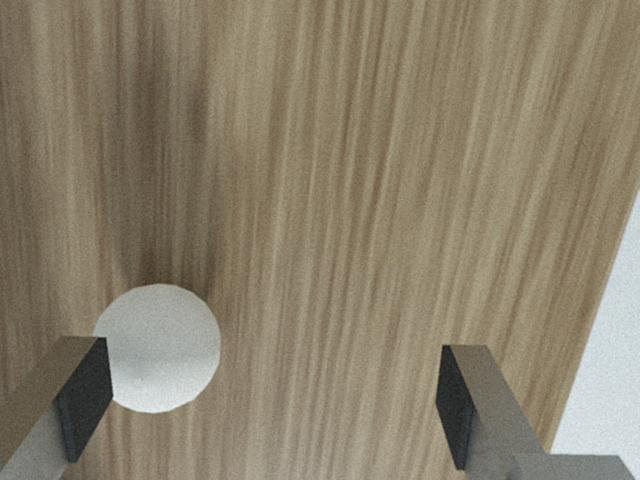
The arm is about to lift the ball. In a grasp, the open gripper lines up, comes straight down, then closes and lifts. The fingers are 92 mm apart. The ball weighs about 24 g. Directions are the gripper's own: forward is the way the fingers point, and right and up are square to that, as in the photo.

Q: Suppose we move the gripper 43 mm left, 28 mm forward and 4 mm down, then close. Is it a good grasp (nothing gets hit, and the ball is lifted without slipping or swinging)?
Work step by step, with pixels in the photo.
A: Open fingertips: (11, 325) and (290, 332)
Their height above the table: 24 mm
Way in: clear.
The fingers overlap it by 18 mm from their tips.
Width at the pads: 41 mm
Once gripped, the pads press on it about 10° from head-on.
Weight: about 24 g
Center of mass: (157, 346), 9 mm horizontally from the middle of where it's gripped
The pads can hold that.
Answer: Yes.
